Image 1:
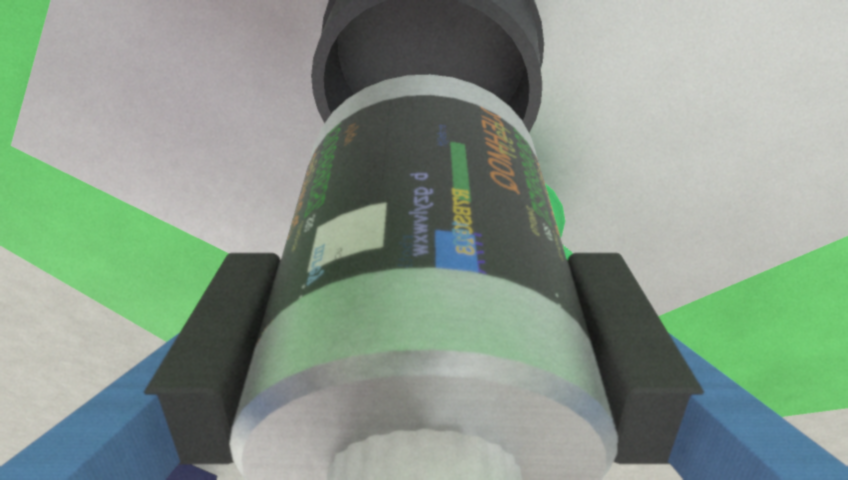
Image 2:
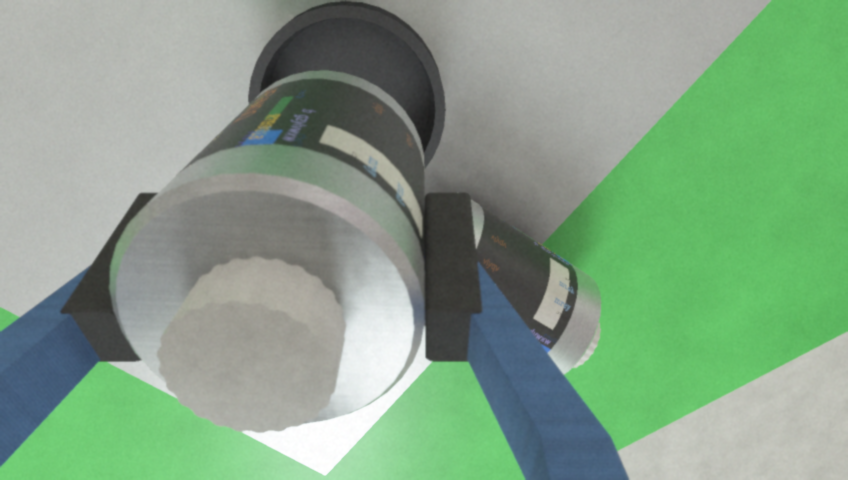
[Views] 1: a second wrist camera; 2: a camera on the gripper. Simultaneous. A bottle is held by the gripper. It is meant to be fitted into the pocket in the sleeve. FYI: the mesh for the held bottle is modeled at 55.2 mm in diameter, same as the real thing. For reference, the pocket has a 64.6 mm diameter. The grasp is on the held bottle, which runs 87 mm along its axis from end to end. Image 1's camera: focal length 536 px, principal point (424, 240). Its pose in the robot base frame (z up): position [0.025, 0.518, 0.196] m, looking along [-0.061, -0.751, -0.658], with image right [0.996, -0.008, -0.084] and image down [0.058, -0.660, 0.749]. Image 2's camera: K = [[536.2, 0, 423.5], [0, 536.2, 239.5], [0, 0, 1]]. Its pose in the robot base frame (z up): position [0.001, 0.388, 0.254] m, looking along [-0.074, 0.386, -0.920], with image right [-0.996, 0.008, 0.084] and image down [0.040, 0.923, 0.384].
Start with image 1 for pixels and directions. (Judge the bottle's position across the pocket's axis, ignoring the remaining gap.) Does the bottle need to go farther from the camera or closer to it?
Farther from the camera, by 8 mm.
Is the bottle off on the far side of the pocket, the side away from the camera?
No
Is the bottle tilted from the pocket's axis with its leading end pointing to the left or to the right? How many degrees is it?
4 deg left
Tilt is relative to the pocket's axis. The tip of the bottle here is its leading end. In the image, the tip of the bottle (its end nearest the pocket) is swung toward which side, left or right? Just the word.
left
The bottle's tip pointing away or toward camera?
away
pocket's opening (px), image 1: (425, 97)
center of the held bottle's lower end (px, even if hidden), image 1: (424, 176)
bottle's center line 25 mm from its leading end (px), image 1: (424, 244)
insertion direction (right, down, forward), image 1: [0.08, -0.75, 0.66]
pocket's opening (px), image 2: (348, 111)
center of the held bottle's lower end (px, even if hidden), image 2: (331, 164)
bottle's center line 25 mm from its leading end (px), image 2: (317, 200)
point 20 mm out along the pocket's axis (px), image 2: (345, 121)
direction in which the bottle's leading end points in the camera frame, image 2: [0.00, -0.50, 0.87]
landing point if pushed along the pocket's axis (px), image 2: (340, 133)
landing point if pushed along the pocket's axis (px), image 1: (436, 76)
